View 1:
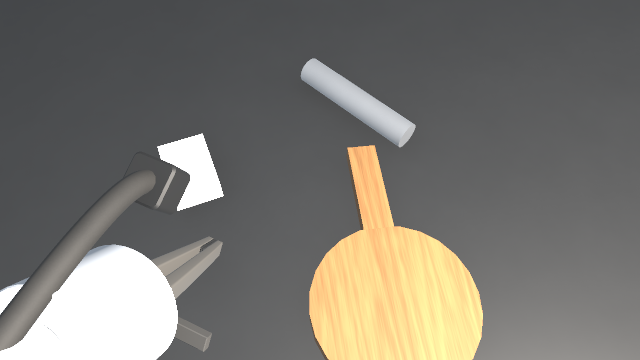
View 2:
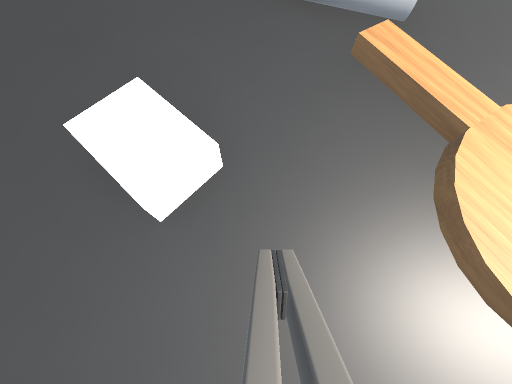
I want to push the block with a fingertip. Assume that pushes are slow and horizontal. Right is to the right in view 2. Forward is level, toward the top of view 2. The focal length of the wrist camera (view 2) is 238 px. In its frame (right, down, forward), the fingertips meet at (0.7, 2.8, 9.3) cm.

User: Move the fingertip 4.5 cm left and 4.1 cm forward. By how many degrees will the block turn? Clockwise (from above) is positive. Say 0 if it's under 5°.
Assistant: 0
